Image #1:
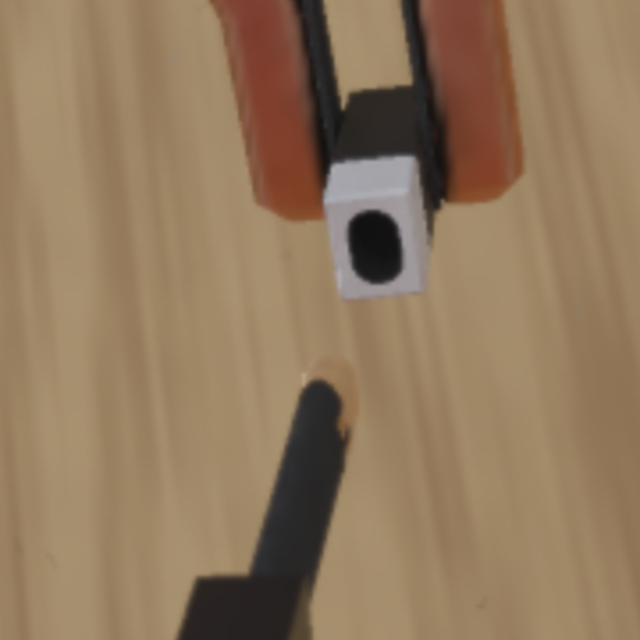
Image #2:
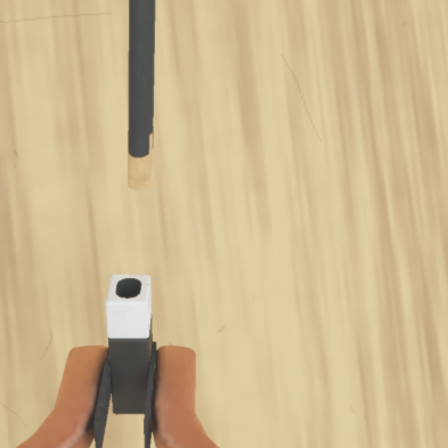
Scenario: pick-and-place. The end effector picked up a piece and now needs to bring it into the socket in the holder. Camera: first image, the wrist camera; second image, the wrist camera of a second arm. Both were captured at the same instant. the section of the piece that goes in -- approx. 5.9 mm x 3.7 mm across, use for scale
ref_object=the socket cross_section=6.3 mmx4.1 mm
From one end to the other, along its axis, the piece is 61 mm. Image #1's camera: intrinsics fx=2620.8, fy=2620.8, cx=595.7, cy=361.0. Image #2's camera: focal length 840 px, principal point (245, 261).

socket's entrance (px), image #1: (375, 247)
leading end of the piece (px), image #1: (333, 390)
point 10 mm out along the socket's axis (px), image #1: (365, 302)
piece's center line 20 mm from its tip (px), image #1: (294, 533)
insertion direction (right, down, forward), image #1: [-0.01, -0.44, 0.90]
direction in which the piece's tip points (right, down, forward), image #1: [0.03, -0.45, 0.89]
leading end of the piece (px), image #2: (140, 182)
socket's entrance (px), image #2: (128, 287)
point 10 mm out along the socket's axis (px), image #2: (126, 234)
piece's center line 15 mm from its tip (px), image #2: (141, 90)
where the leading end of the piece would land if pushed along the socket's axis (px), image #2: (143, 278)
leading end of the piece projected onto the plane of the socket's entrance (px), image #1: (352, 286)
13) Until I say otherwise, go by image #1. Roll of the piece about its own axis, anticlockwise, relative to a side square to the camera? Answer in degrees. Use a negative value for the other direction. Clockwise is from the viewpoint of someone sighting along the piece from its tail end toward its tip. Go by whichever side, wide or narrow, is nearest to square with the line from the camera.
18
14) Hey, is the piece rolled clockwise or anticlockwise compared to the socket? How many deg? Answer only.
clockwise, 4°
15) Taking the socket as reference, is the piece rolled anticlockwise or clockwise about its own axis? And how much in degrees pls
clockwise, 4°
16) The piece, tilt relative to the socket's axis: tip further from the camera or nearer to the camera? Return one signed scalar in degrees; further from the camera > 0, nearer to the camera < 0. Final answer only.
-1
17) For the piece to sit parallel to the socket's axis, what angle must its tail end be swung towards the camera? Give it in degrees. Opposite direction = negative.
1
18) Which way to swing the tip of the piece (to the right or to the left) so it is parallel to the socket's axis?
left
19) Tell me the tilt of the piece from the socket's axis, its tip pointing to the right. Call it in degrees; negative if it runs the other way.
2
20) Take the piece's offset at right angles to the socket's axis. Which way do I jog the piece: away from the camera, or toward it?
toward
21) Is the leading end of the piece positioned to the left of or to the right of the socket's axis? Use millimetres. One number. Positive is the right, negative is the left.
-1
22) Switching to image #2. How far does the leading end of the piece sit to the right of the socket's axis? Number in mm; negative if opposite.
3
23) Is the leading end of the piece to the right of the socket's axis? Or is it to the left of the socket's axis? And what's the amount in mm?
right, 3 mm
